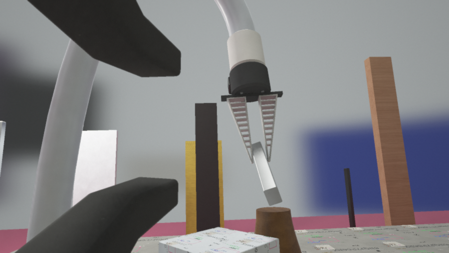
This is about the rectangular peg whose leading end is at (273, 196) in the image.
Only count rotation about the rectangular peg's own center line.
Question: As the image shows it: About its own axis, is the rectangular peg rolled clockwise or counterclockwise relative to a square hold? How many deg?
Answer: counterclockwise, 17.8°

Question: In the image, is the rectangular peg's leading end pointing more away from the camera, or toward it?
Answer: toward
